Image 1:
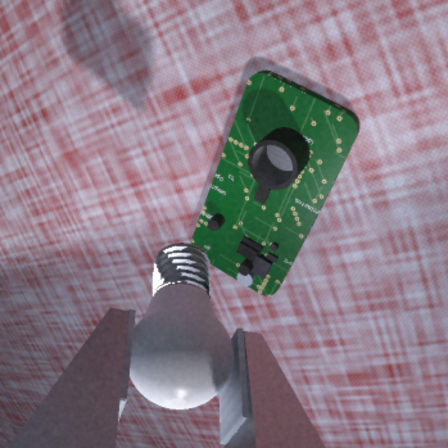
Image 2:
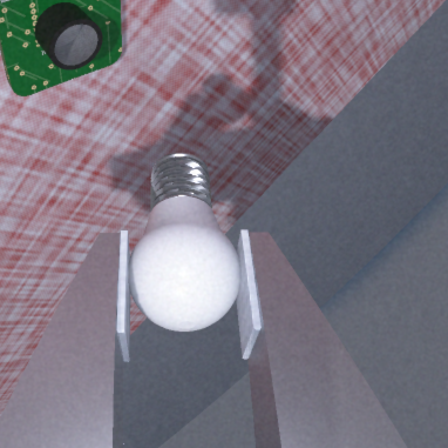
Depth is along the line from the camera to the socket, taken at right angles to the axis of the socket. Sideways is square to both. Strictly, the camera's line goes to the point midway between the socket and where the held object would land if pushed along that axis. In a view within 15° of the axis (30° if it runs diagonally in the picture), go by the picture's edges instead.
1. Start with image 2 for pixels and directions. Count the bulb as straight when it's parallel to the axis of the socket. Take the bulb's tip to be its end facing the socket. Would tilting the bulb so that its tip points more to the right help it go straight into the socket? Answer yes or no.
no

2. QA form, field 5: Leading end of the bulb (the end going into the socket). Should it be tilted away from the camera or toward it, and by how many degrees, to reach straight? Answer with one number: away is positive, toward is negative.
-17°

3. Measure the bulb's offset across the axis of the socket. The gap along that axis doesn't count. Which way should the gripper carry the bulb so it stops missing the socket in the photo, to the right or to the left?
It should carry it to the right.

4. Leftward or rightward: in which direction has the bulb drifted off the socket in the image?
Leftward
